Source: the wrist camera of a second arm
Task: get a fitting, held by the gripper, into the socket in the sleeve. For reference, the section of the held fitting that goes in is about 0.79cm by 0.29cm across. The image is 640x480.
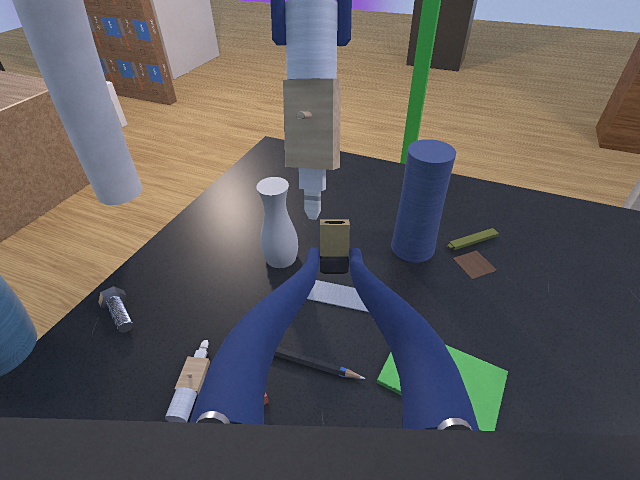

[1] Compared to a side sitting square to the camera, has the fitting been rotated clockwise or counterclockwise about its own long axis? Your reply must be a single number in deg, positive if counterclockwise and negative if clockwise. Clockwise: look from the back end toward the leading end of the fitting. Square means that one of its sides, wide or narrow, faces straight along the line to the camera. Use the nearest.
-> -25

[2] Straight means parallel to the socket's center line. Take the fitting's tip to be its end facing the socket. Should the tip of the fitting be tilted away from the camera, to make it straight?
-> Yes

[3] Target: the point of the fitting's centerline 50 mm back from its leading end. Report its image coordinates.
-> [311, 99]

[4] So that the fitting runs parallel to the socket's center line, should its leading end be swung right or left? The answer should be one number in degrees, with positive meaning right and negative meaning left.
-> 0

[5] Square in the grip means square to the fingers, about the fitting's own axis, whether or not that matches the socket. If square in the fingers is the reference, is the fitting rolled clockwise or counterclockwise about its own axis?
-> Clockwise

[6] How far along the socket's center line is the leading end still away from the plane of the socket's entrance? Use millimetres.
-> 0.2 mm

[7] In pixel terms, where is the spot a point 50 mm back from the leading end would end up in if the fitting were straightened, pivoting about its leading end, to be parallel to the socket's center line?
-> [311, 99]

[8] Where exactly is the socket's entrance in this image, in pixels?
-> [334, 222]

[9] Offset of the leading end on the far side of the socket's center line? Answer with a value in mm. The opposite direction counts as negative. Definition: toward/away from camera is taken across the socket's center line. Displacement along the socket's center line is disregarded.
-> 4.2

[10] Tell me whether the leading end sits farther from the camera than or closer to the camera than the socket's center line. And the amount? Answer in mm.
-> Farther, 4.2 mm

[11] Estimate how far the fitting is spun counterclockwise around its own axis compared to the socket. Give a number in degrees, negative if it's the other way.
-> -23

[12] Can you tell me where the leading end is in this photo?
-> [312, 218]

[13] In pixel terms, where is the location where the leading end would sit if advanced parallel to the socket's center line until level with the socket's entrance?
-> [312, 219]

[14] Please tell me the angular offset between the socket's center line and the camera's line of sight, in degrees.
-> 72°

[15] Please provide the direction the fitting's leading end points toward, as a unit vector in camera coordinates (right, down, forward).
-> [0.00, 0.95, 0.32]

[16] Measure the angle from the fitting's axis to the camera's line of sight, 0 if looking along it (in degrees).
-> 74°
